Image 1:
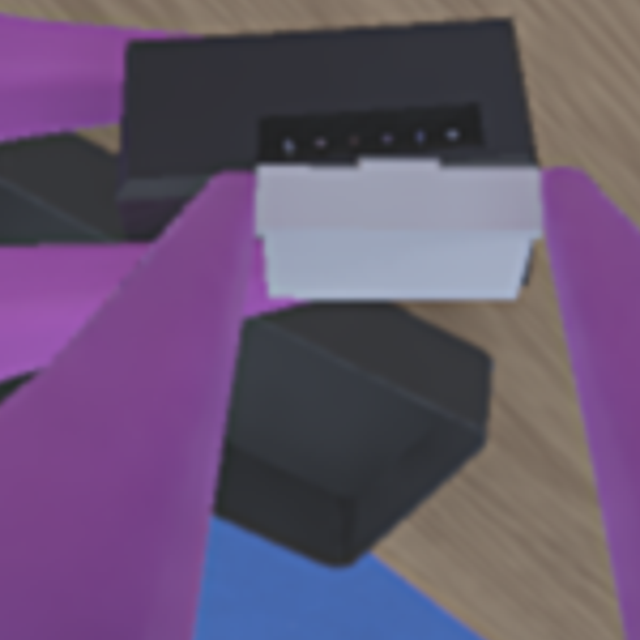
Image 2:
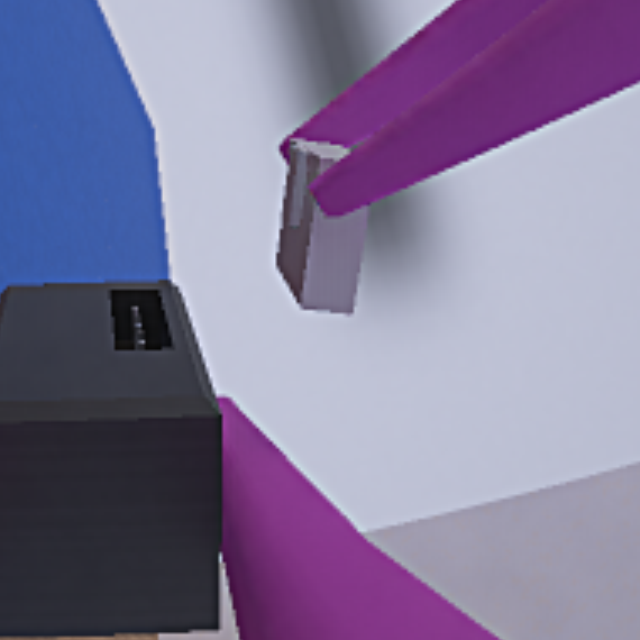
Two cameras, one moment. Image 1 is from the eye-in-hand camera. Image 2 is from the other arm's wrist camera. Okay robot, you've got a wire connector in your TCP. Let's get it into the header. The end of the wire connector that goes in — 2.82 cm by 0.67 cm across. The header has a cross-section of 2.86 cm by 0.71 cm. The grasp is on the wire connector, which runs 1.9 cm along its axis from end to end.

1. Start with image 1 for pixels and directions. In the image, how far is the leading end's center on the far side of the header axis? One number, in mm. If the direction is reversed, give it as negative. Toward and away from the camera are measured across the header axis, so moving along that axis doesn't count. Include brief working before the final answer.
Image 1: leading end at (392, 273), header at (370, 131)
Image 2: leading end at (310, 289), header at (139, 317)
Let g be the gap along the axis, d the offset away from image 1's camera, and s the offset to the right in image 1
s ≈ 2.0 mm
In image 1 it looks -16.5 mm out along the axis: 0.62 g + 0.79 d - 0.01 s = -16.5
In image 2 it looks 3.1 mm out along the axis: 0.96 g + 0.28 s = 3.1
Solving: g = 2.6 mm, d = -22.9 mm
So: -22.9
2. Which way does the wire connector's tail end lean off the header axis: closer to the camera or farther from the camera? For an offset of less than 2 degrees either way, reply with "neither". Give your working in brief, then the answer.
Leading end at (392, 273)
10 mm back along its center line: (395, 235)
If it were straight, that would be at (390, 224)
The difference has a component of 10.7 px closer to the camera
At about 7.49 px/mm, that's 10.7 / 7.49 = 1.4 mm
Its tail end leans asin(1.4 / 10) = 8° that way, so its leading end points farther from the camera
So: Closer
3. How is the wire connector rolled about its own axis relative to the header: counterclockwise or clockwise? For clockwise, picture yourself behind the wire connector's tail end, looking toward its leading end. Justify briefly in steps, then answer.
Across its leading end, its midline runs from (270, 271) to (513, 273)
Matched to the header, that would run from (270, 278) to (513, 266)
So it's rolled about 4° clockwise
So: Clockwise
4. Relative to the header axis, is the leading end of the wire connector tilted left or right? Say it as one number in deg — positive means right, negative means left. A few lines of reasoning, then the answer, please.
Leading end at (392, 273)
10 mm back along its center line: (395, 235)
If it were straight, that would be at (390, 224)
The difference has a component of 4.5 px right
At about 9.12 px/mm, that's 4.5 / 9.12 = 0.5 mm
Its tail end leans asin(0.5 / 10) = 3° that way, so its leading end points left
So: -3
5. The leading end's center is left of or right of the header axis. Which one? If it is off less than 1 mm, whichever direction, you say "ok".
Right
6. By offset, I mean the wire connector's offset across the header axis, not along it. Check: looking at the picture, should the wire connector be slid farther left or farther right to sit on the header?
Farther left
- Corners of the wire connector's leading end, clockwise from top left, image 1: (270, 245), (512, 247), (515, 299), (269, 298)
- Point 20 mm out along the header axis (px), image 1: (366, 25)
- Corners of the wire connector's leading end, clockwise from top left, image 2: (275, 266), (319, 272), (352, 315), (299, 309)
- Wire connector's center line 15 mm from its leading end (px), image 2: (326, 178)
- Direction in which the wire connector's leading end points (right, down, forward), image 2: [-0.12, 0.99, 0.10]
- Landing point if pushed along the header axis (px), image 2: (310, 308)
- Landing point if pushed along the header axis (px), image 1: (392, 285)
